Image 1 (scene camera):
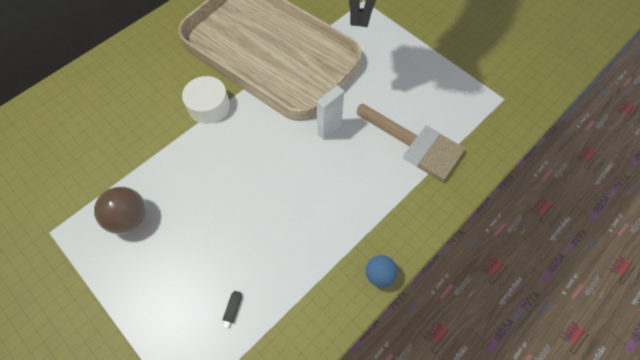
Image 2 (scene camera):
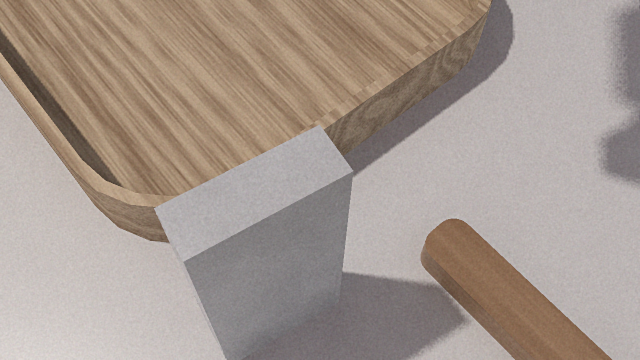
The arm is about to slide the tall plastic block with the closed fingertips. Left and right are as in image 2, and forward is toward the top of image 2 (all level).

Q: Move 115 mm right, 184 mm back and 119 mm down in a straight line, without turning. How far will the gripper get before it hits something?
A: All the way
